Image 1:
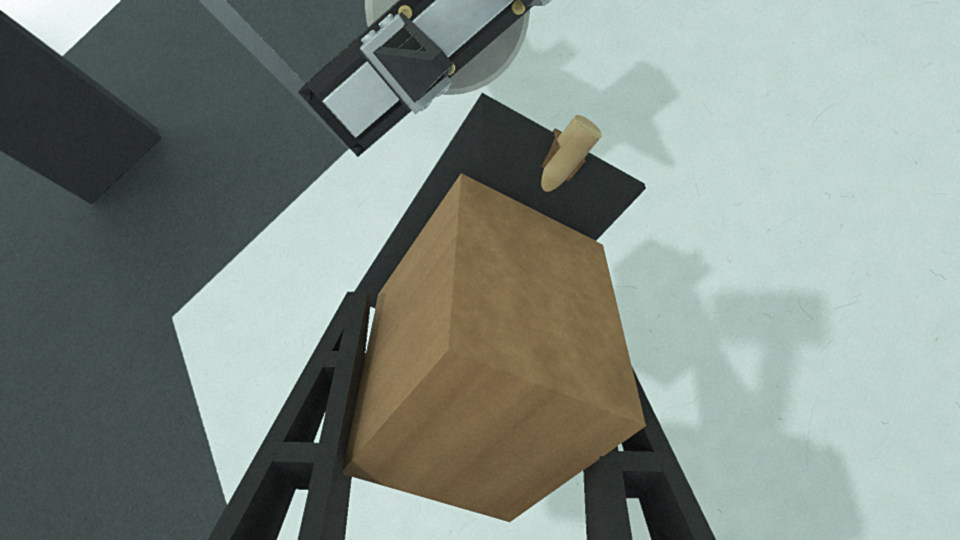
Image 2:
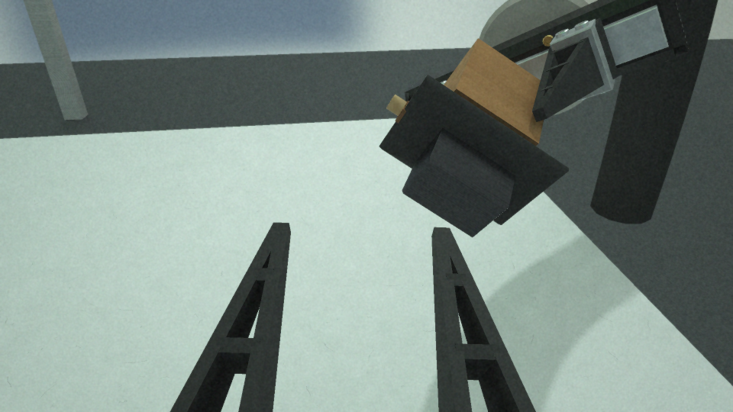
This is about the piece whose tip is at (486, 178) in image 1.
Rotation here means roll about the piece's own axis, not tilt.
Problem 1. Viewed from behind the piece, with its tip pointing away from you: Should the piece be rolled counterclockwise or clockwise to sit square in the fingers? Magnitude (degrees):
29° counterclockwise
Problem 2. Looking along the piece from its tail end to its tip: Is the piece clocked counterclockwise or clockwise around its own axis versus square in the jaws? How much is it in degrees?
29° clockwise
